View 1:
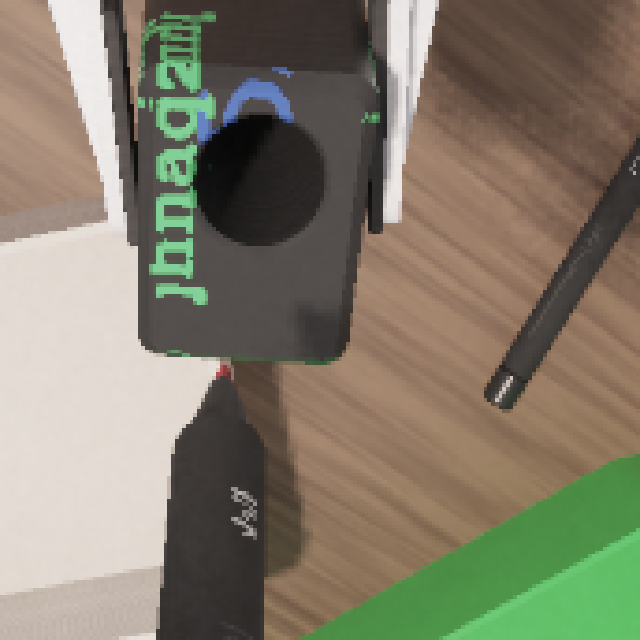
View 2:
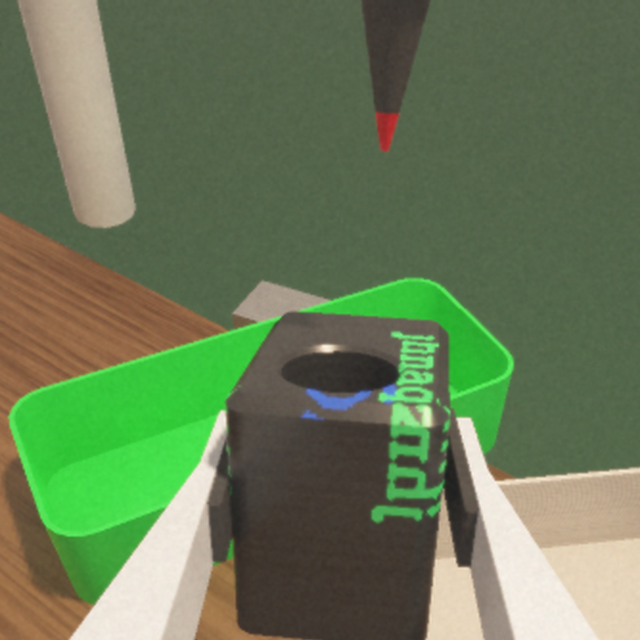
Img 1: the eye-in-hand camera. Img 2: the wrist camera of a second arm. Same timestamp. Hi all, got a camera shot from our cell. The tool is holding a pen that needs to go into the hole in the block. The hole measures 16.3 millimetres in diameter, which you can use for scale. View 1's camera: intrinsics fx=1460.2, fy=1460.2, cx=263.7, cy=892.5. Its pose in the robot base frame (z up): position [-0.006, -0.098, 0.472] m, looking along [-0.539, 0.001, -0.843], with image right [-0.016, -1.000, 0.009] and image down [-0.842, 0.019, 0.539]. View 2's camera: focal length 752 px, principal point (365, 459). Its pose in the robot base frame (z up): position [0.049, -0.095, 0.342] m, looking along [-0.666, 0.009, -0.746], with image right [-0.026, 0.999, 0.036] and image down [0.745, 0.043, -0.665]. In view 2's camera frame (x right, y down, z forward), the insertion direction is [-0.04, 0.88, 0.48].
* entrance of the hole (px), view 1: (259, 185)
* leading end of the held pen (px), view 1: (223, 367)
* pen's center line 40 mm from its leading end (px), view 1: (213, 584)
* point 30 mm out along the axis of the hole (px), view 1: (263, 319)
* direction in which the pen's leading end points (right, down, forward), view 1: [0.01, -0.77, 0.64]
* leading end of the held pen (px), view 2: (384, 150)
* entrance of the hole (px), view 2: (340, 367)
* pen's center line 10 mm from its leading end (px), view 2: (390, 63)
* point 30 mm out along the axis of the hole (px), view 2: (346, 129)
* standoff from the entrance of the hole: 27 mm
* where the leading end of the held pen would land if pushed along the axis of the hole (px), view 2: (374, 348)
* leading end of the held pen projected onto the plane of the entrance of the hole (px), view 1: (223, 246)

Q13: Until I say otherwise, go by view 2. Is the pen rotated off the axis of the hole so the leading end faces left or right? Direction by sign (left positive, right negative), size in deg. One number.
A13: 1.4

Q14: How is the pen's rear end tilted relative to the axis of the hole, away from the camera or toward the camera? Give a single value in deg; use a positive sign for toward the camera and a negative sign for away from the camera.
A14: 2.0

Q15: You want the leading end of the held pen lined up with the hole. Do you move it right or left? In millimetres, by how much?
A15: left, 5 mm

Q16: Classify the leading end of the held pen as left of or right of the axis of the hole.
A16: right

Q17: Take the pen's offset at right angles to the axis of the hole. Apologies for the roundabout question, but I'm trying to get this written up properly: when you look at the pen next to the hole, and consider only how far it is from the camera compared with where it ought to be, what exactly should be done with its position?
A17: Move it closer to the camera

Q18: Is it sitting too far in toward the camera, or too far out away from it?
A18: Too far out away from it
